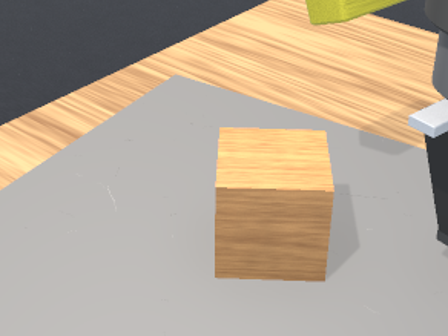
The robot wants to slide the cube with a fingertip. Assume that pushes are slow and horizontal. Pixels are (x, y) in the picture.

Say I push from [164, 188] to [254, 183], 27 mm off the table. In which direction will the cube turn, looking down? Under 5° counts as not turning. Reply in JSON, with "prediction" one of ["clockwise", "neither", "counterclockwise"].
{"prediction": "clockwise"}
